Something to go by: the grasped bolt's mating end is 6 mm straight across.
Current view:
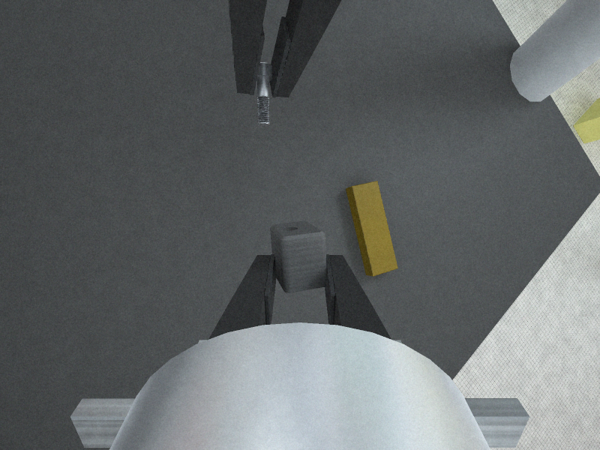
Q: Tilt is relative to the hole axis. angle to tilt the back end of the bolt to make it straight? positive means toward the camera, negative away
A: +7°

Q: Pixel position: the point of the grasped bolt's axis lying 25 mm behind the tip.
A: (262, 71)

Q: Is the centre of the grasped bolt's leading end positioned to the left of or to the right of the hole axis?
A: left

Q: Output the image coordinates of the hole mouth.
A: (290, 228)

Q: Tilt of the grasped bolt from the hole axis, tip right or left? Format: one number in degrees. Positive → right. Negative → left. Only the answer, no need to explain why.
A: -4

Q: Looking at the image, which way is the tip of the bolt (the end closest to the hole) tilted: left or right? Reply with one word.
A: left

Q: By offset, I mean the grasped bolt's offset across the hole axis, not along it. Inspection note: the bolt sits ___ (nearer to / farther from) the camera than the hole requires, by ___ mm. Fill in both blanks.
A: Farther from, 25.0 mm

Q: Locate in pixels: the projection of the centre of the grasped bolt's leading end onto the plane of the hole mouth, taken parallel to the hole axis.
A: (271, 219)

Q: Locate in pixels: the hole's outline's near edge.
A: (290, 230)

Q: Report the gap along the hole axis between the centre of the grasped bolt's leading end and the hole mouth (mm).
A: 47.6 mm

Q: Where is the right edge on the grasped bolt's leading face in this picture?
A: (269, 124)

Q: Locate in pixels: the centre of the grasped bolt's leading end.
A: (263, 124)

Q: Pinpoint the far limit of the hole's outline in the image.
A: (290, 227)
